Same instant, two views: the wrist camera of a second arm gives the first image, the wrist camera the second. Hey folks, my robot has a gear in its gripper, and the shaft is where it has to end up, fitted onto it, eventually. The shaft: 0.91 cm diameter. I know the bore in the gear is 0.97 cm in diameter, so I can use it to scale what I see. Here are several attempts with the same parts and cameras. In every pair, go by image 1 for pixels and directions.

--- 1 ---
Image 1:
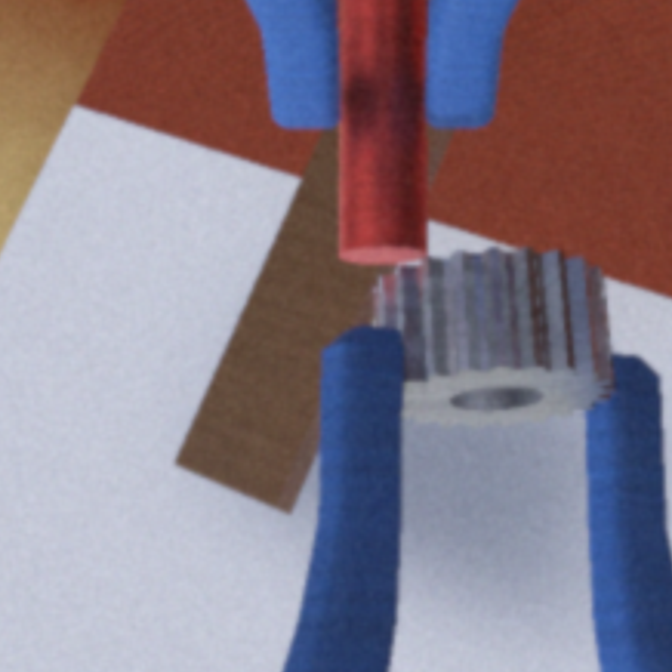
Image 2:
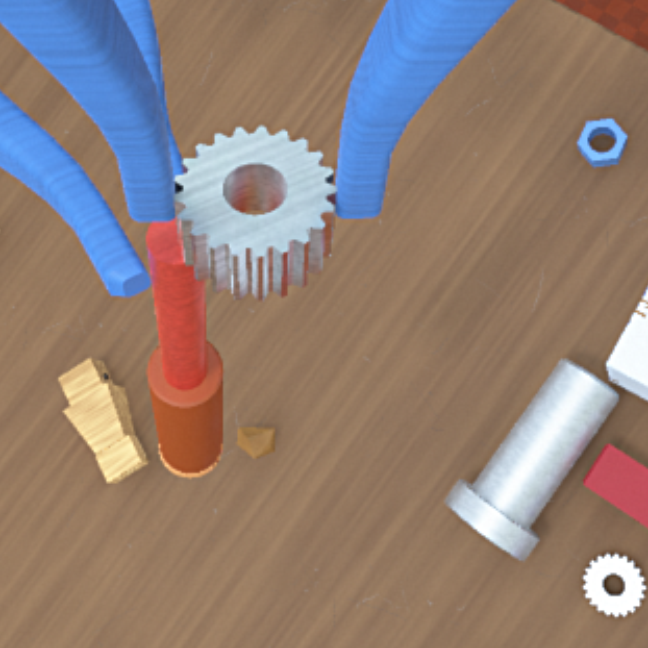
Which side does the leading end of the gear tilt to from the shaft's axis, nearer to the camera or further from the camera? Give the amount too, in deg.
9° further
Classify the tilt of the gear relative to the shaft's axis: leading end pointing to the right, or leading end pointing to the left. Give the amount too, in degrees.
2° left
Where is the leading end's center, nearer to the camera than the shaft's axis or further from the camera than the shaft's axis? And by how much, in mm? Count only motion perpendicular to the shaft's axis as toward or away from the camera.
6.7 mm further

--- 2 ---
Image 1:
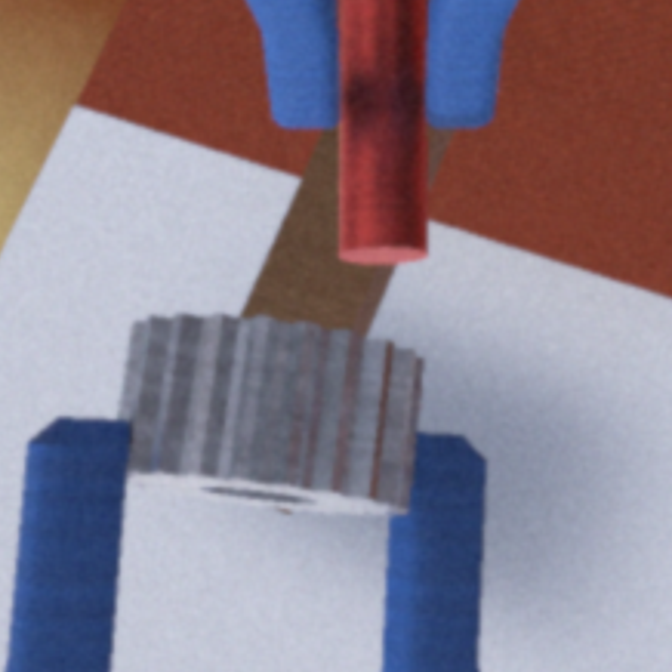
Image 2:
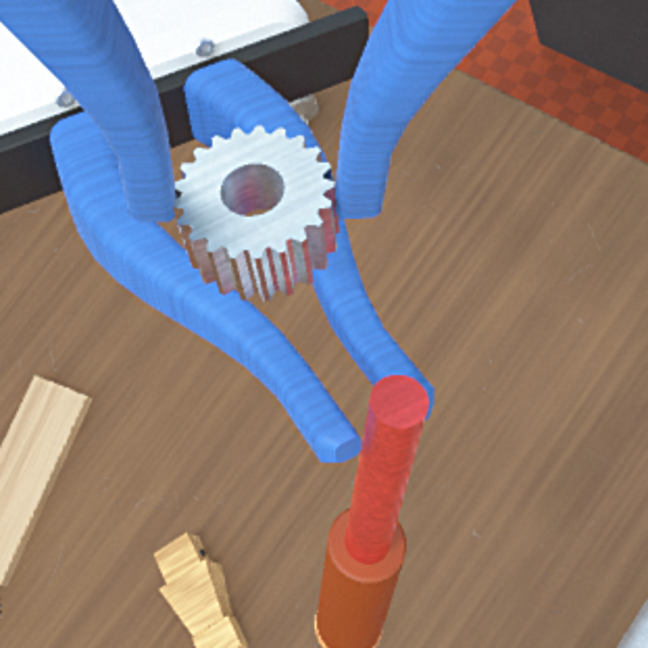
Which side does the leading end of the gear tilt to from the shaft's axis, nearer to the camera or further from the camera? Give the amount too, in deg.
2° further
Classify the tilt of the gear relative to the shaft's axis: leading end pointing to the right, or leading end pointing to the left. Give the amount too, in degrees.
7° right
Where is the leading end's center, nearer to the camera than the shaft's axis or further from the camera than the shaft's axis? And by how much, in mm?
29.3 mm nearer

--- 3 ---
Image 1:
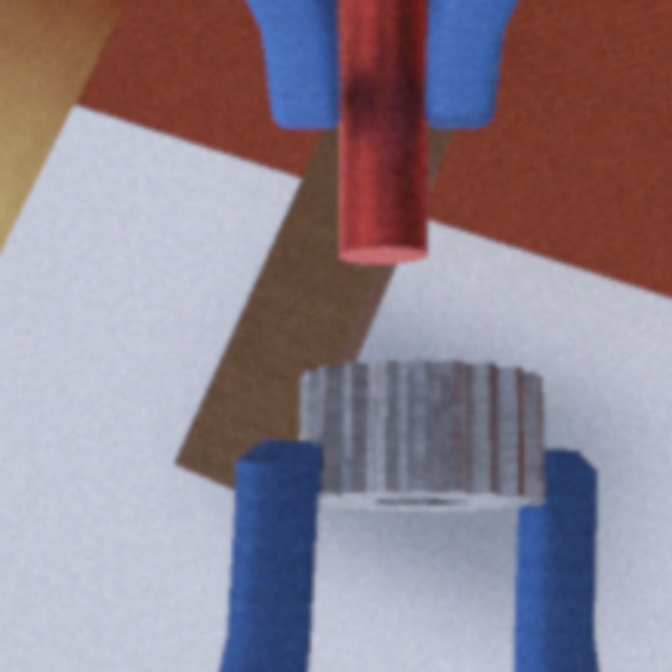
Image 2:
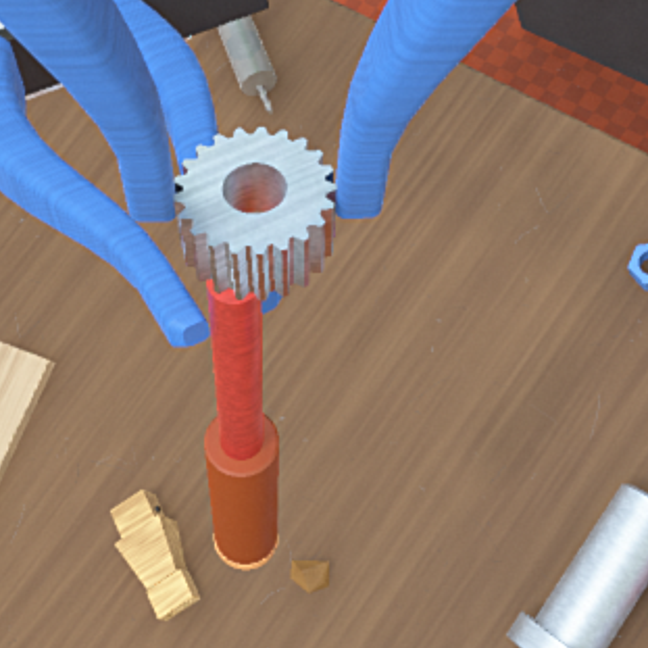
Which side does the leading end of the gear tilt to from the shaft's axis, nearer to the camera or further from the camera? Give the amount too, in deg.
2° further
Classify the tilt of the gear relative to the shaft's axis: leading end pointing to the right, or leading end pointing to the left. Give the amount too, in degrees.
1° right
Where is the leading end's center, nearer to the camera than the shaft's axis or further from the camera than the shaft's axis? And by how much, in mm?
1.5 mm further
